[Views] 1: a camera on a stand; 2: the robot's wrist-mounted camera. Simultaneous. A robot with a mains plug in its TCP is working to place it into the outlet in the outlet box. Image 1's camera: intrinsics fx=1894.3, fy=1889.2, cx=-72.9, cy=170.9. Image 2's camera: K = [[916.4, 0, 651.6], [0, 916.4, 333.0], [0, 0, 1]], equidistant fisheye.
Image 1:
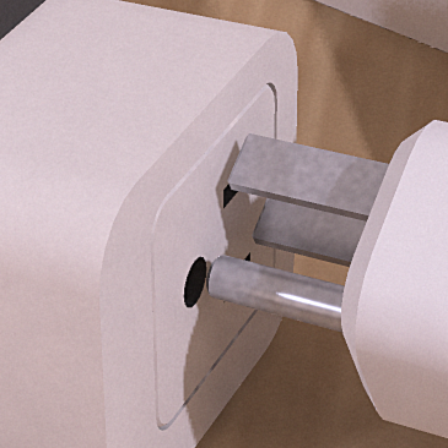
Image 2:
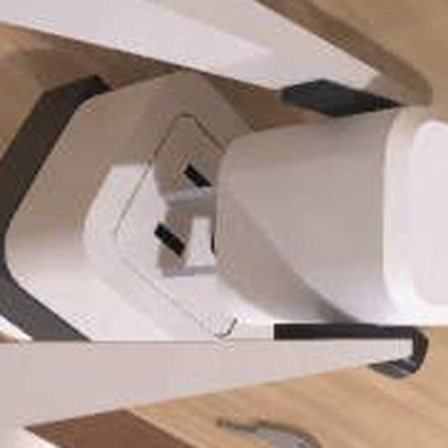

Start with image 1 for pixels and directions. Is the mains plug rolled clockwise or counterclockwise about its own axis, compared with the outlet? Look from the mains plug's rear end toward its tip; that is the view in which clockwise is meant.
counterclockwise
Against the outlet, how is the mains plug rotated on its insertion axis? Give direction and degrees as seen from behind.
Anticlockwise 30°
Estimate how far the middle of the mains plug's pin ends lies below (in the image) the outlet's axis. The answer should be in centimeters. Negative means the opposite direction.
-0.32
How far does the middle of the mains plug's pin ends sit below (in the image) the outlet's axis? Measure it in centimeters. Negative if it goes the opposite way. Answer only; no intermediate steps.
-0.32
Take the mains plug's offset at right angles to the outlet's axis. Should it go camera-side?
No.
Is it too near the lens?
Yes
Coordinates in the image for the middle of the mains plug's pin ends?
(232, 228)
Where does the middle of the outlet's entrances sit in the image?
(218, 254)
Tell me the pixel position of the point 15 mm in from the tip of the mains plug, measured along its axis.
(364, 261)
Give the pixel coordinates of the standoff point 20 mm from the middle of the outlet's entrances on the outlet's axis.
(393, 299)
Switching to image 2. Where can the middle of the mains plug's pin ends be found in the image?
(197, 239)
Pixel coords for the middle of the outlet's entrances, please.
(202, 226)
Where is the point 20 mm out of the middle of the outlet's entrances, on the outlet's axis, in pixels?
(280, 218)
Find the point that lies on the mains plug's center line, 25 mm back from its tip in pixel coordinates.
(298, 229)
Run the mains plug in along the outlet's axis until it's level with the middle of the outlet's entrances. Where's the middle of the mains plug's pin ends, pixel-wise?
(192, 239)
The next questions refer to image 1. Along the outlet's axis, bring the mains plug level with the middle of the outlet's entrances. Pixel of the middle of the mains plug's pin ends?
(220, 225)
